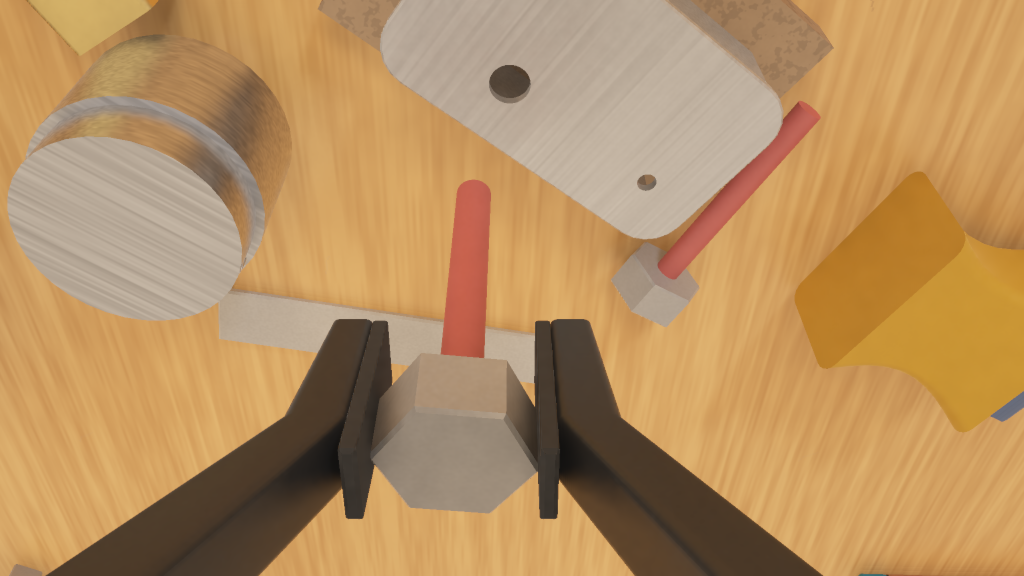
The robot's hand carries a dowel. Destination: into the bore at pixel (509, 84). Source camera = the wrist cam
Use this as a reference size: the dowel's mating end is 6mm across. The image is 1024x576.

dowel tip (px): (473, 194)
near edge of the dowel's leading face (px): (474, 179)
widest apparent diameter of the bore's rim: 42 px
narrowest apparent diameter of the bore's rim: 38 px
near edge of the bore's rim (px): (510, 64)
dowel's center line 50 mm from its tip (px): (459, 397)
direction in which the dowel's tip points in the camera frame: [0.00, -0.61, 0.79]
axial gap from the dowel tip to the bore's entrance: 14.5 mm
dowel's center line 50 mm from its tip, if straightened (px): (459, 404)
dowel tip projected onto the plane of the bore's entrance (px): (476, 152)
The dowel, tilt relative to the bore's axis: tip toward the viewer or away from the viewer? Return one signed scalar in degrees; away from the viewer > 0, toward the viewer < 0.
1.5
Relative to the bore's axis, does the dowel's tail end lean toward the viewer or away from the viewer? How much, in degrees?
toward, 1.5°
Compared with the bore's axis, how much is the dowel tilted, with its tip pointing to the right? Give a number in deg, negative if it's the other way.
0.0
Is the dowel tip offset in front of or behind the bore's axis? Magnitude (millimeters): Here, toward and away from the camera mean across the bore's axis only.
behind, 14.2 mm
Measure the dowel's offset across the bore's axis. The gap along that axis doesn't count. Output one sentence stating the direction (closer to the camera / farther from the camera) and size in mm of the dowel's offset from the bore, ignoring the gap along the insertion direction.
The dowel is 14.2 mm farther from the camera.
